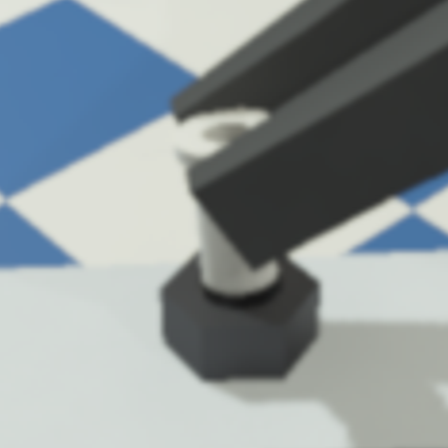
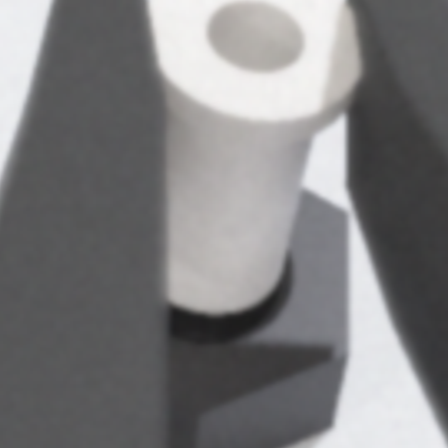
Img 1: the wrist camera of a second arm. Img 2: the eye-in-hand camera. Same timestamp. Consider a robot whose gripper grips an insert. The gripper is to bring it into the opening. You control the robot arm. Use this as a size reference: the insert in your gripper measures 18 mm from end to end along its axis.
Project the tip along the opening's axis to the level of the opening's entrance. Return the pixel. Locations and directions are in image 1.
(239, 285)

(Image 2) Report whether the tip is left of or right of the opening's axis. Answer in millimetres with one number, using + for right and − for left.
-0.1

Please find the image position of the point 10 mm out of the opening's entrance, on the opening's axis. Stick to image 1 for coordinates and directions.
(239, 212)

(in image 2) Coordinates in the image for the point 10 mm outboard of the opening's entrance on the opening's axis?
(221, 165)

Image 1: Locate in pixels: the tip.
(239, 273)

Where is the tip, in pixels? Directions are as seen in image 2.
(207, 250)

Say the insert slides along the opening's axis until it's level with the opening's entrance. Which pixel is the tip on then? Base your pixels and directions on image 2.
(204, 267)

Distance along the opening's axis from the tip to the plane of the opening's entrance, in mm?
1.7 mm

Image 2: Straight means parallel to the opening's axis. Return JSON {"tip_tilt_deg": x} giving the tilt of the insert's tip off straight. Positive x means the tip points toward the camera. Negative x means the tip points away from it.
{"tip_tilt_deg": 4.8}

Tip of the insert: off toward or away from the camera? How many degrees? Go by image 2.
Toward, 4.8°

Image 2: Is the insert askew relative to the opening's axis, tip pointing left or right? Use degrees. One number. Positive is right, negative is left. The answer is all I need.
-2.7

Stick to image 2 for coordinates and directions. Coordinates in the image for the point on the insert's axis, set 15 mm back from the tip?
(246, 75)

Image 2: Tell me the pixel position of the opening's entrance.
(205, 268)

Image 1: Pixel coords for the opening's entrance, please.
(240, 285)
